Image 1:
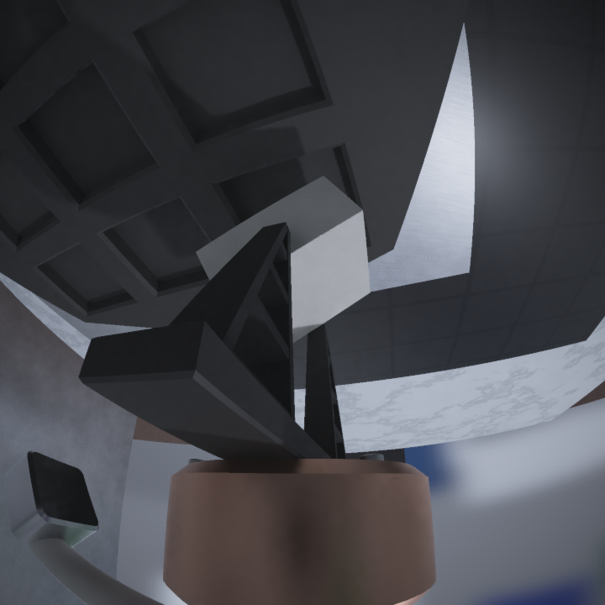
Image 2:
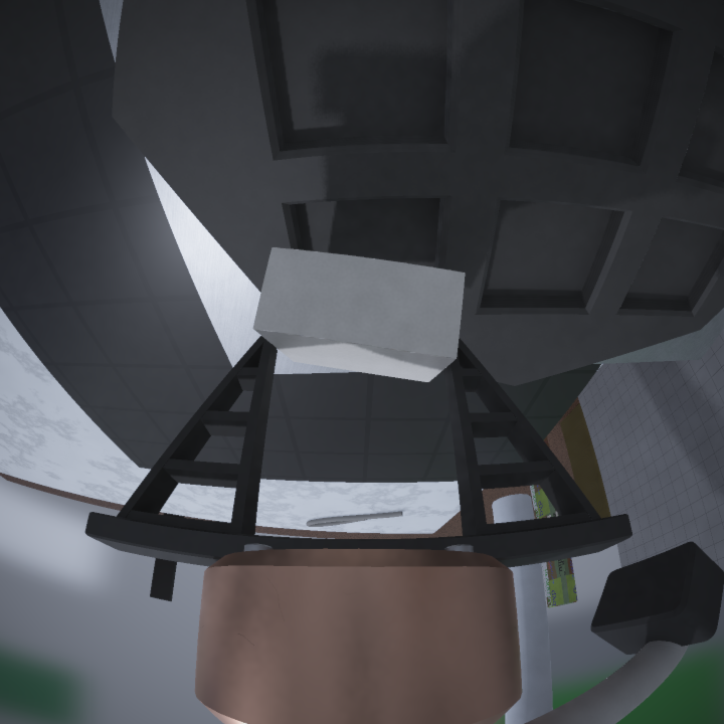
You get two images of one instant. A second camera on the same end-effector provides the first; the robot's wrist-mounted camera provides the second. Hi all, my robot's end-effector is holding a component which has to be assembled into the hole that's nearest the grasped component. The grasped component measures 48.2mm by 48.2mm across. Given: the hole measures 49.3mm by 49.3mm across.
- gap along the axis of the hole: 21 mm
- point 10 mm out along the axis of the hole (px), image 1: (296, 230)
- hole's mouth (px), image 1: (297, 215)
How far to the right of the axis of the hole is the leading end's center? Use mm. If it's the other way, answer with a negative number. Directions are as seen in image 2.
0
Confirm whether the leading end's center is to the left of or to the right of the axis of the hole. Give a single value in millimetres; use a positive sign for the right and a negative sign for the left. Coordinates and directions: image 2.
0
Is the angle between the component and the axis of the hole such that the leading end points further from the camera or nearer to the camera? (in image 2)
nearer
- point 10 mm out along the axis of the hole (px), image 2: (370, 282)
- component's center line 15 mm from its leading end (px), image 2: (360, 338)
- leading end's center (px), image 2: (368, 290)
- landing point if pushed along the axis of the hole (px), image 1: (283, 219)
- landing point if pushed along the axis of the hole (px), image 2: (368, 249)
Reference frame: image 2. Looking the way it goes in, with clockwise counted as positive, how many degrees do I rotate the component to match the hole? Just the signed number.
-4
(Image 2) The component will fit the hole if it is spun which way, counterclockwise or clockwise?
counterclockwise
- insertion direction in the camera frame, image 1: [0.00, -0.79, 0.61]
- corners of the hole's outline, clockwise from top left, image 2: (288, 207), (445, 201), (434, 311), (310, 315)
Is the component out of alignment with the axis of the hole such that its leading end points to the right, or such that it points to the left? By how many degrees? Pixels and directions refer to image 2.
9° right
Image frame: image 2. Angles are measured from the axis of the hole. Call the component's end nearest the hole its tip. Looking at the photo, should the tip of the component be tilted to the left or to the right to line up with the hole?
To the left.
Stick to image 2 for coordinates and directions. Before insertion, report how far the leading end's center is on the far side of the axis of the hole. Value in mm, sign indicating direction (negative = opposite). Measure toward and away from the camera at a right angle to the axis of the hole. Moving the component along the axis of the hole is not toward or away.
-6
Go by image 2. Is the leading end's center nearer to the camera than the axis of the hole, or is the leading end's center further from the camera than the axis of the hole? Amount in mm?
6 mm nearer
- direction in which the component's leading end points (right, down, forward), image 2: [0.16, -0.98, 0.15]
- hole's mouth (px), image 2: (369, 263)
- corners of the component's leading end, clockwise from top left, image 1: (195, 251), (323, 175), (341, 259), (248, 318)
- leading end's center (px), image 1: (280, 255)
